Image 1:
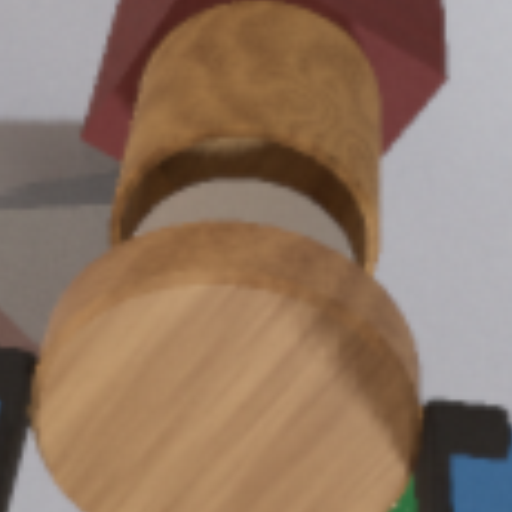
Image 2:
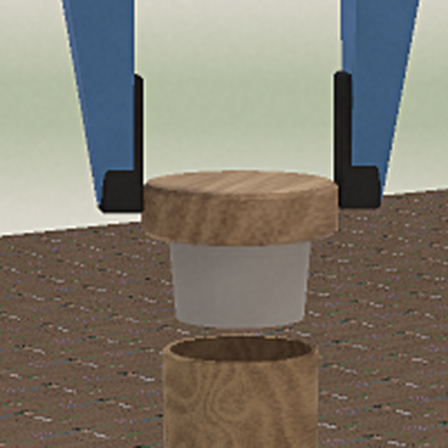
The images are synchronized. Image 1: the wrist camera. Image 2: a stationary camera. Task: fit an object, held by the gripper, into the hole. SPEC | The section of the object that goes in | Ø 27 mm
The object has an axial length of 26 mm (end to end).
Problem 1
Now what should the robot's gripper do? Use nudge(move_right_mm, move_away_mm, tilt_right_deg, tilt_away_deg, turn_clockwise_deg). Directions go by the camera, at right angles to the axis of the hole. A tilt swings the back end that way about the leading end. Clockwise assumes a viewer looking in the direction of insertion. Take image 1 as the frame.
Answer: nudge(-0.1, 0.2, 0, 0, 0)
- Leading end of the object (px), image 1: (240, 275)
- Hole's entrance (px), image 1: (242, 244)
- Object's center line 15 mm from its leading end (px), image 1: (230, 361)
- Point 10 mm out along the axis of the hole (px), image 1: (236, 297)
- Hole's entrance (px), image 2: (240, 348)
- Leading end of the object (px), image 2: (240, 317)
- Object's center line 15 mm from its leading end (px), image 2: (239, 240)
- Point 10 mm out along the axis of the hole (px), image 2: (240, 297)
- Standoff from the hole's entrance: 6 mm
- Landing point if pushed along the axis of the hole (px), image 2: (240, 348)
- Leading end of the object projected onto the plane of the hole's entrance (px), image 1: (244, 242)
